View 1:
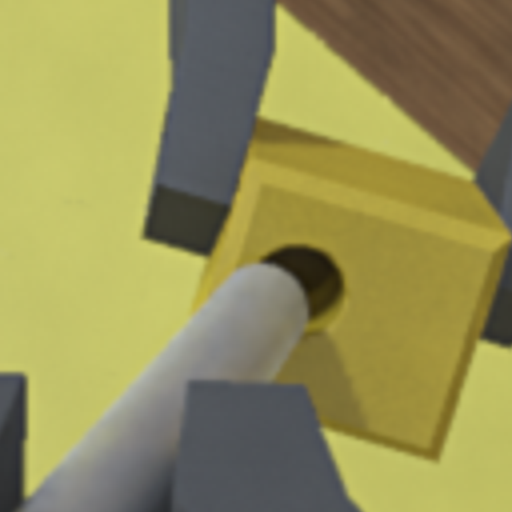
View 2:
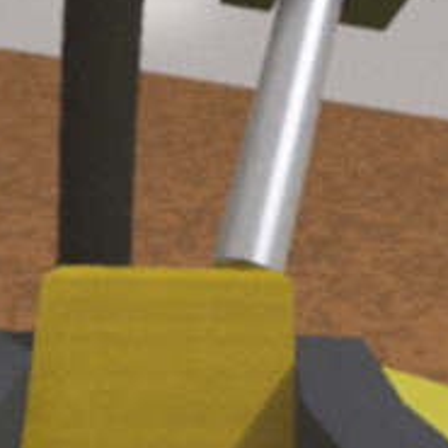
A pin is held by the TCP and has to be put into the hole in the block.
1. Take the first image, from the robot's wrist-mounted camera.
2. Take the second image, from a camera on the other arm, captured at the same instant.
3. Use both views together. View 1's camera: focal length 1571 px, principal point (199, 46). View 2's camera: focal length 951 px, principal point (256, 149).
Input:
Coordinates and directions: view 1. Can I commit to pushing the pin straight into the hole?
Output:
Not yet. Tilt the pin's back end 12 degrees right, pivoting on its tip. Move the pin 0.39 cm right and 0.06 cm towards the camera. Then guide it straight in.
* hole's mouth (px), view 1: (298, 292)
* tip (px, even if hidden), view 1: (263, 307)
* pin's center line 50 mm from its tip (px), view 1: (135, 475)
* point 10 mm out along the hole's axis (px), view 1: (301, 318)
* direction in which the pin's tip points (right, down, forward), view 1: [0.24, -0.10, 0.97]
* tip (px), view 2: (245, 277)
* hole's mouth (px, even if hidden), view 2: (219, 294)
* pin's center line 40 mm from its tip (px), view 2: (300, 41)
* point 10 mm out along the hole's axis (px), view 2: (221, 224)
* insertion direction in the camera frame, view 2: [-0.01, 0.90, -0.43]
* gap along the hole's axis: 0.30 cm
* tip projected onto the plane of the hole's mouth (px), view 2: (244, 299)
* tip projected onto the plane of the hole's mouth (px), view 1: (263, 300)
